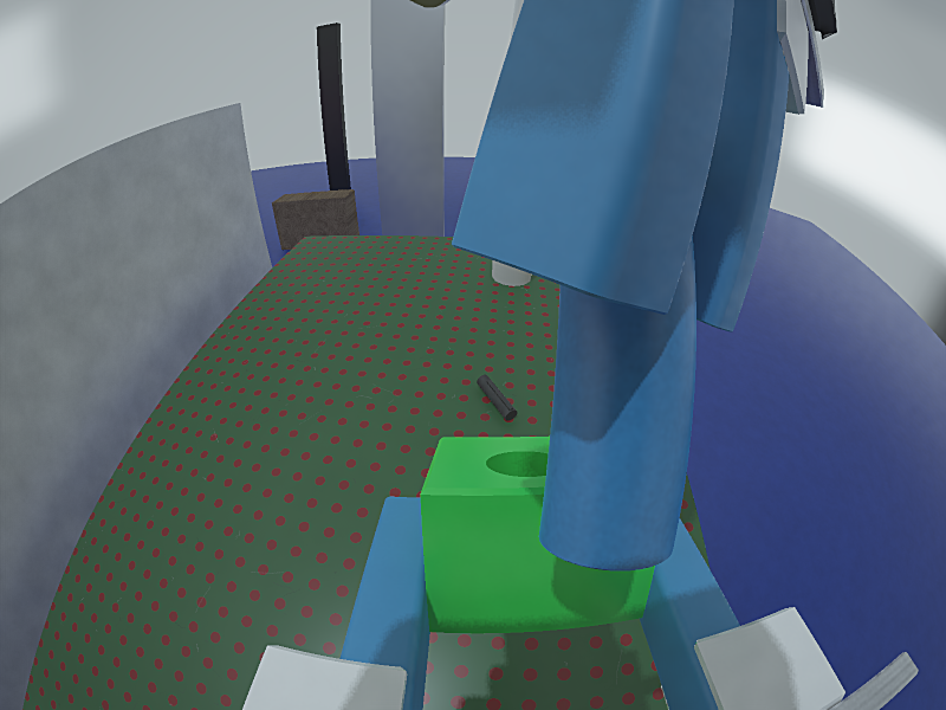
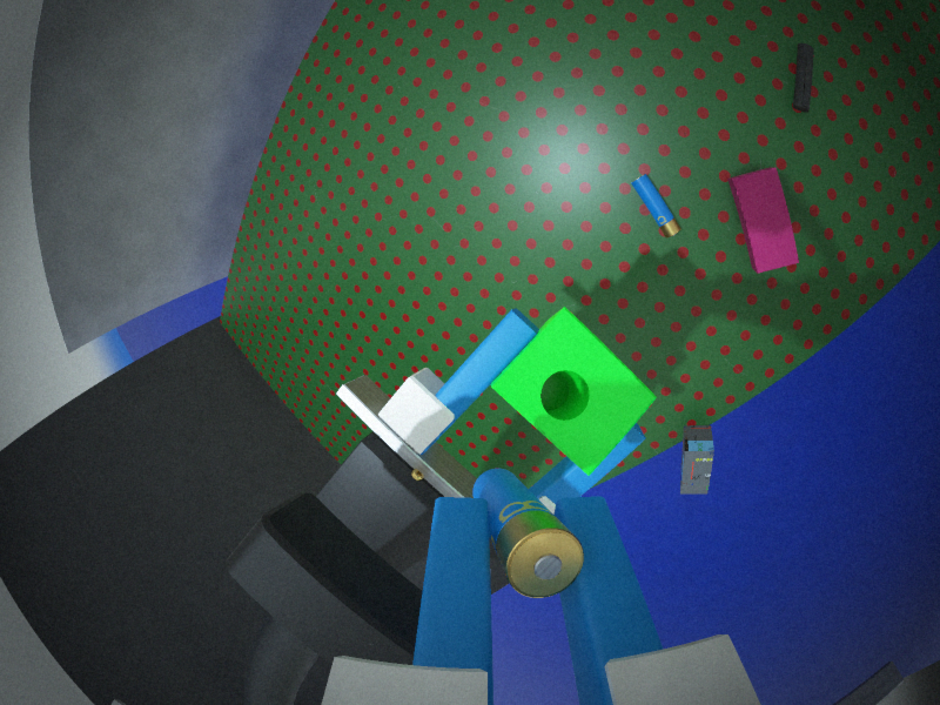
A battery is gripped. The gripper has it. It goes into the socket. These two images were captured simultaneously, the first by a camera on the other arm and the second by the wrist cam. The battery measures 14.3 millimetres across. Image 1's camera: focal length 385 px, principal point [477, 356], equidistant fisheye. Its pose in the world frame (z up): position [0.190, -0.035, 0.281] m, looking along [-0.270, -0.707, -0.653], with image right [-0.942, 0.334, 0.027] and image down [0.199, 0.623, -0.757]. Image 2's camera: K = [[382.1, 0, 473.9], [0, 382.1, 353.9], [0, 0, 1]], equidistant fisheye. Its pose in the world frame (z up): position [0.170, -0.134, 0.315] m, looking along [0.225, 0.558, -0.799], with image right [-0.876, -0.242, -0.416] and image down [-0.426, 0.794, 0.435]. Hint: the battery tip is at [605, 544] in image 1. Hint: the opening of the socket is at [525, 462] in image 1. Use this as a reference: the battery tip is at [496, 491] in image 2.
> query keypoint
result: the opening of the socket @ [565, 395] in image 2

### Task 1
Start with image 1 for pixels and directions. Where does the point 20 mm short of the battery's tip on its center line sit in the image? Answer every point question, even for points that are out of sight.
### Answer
[626, 352]
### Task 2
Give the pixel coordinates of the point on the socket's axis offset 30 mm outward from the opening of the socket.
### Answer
[527, 300]
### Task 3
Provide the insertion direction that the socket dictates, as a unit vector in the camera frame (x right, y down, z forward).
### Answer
[0.00, 1.00, 0.06]
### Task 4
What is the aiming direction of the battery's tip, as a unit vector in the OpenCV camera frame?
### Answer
[-0.08, 0.99, -0.07]
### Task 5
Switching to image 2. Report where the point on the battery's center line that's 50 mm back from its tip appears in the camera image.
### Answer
[546, 565]
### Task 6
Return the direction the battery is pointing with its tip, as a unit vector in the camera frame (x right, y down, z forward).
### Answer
[-0.12, 0.08, 0.99]
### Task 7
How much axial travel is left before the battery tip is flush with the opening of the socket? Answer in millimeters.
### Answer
2.3 mm
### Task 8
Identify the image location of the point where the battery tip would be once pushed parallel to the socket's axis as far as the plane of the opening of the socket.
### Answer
[496, 488]
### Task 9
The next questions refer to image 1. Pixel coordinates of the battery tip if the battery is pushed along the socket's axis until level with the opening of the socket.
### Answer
[603, 562]
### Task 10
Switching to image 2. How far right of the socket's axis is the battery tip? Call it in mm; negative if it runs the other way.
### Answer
-20.4
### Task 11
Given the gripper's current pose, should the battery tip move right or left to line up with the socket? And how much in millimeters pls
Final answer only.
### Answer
Right, 20.4 mm
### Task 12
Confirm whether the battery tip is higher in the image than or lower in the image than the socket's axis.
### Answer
Lower
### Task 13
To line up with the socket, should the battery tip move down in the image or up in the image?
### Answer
Up
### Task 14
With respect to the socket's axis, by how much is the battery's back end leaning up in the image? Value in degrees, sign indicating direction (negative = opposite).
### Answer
2
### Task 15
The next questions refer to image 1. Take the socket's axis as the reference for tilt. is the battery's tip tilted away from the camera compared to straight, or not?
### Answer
no
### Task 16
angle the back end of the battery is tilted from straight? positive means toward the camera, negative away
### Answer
-8°
